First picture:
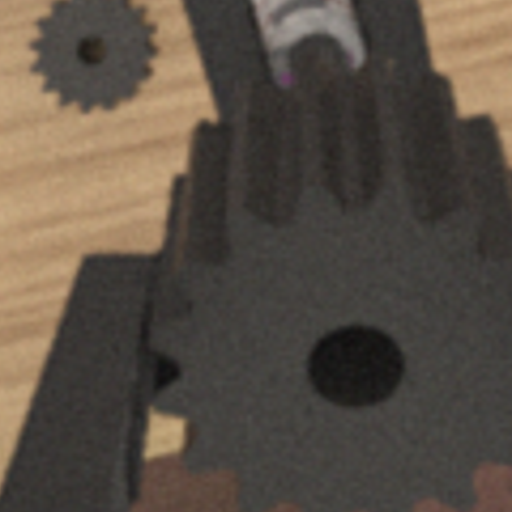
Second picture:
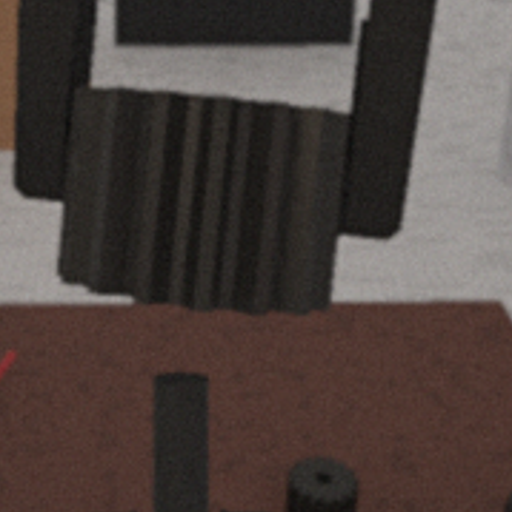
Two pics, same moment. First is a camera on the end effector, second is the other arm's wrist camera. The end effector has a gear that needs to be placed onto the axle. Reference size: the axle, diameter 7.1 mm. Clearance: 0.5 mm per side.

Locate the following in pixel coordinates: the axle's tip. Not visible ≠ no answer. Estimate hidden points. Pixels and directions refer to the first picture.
x=348, y=167
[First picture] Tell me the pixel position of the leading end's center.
x=345, y=209
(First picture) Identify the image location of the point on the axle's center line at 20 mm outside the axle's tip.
x=380, y=276
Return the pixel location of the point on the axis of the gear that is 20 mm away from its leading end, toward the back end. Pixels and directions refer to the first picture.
x=354, y=340
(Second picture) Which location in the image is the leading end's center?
x=193, y=289
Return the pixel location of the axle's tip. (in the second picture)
x=180, y=378
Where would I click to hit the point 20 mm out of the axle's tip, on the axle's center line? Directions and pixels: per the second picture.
x=179, y=221
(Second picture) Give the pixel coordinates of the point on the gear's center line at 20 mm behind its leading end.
x=210, y=129
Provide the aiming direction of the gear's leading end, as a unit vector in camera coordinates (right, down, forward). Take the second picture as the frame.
[-0.10, 0.99, 0.03]
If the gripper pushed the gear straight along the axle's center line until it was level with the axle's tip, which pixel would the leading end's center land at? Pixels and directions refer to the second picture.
x=193, y=382
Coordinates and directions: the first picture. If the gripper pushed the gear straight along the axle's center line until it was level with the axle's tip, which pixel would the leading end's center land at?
x=329, y=150
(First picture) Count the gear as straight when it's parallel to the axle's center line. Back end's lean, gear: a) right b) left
b
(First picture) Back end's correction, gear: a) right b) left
a
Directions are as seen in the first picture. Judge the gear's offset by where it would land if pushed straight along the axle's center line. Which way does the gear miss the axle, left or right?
left
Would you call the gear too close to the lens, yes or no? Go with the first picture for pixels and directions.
Yes
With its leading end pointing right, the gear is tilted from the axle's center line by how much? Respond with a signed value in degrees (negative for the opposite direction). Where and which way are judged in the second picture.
-6
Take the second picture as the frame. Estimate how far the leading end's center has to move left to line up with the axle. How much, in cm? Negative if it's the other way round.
+0.17
